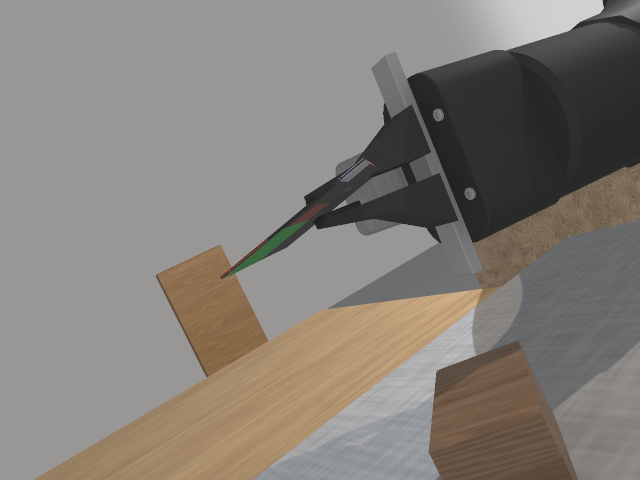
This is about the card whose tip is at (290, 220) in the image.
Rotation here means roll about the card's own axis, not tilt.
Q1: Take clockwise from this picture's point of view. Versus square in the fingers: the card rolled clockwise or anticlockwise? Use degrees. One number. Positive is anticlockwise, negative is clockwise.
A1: 17
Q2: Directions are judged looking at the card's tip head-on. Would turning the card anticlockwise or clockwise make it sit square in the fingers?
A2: Clockwise
